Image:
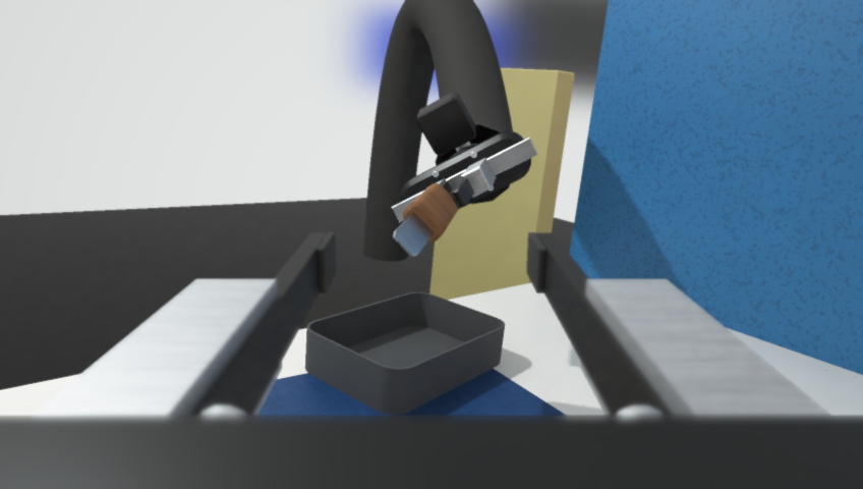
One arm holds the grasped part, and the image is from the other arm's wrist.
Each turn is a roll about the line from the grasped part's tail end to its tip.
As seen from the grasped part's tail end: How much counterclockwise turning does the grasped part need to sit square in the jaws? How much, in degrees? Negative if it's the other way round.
17

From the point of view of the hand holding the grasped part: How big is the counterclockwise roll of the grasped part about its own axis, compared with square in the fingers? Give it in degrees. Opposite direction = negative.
-17

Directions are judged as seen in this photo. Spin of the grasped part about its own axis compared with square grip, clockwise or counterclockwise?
counterclockwise
